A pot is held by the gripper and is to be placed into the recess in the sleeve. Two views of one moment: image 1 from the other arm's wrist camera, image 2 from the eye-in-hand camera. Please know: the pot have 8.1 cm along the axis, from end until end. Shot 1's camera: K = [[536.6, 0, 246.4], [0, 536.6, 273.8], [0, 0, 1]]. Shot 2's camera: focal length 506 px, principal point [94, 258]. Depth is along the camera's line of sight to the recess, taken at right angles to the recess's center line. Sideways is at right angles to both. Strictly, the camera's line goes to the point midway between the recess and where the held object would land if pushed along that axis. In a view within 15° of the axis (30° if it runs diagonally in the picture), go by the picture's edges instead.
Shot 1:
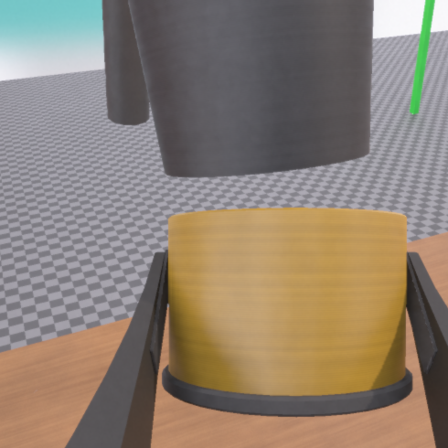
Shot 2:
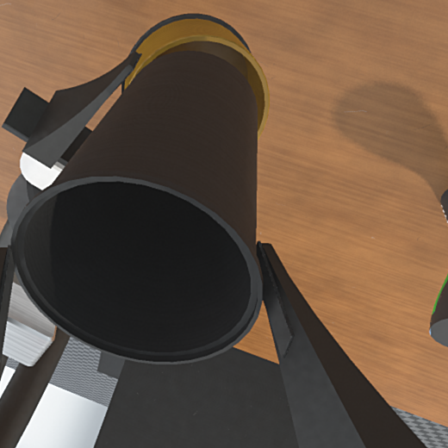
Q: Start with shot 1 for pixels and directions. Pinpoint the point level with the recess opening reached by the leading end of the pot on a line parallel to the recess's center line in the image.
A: [266, 218]
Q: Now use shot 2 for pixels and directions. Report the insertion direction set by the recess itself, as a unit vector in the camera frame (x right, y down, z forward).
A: [0.07, -0.56, 0.83]
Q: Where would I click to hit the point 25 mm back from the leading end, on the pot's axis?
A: [174, 156]
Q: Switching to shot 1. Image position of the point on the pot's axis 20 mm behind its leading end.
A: [257, 66]
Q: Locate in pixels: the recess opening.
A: [285, 218]
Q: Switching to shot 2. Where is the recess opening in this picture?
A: [195, 112]
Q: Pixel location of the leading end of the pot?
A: [188, 117]
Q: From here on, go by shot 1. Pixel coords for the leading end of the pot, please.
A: [266, 161]
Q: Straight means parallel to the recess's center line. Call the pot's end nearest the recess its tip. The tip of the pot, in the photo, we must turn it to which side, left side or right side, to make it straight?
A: left
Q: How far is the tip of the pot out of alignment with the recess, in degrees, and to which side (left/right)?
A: 5 degrees, right
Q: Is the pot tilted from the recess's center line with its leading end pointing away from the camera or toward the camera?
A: Away
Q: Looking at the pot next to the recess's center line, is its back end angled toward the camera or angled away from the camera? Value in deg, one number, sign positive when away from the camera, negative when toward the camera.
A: -16
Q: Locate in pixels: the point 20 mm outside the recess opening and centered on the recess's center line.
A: [285, 129]
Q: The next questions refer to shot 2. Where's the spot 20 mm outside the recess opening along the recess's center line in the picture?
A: [201, 131]
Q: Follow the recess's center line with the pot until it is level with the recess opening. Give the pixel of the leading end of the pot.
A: [185, 106]
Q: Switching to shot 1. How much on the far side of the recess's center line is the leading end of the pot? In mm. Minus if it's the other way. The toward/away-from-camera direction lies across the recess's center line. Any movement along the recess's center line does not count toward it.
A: -0.5
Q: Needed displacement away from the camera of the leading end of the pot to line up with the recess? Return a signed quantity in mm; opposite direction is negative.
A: 0.5
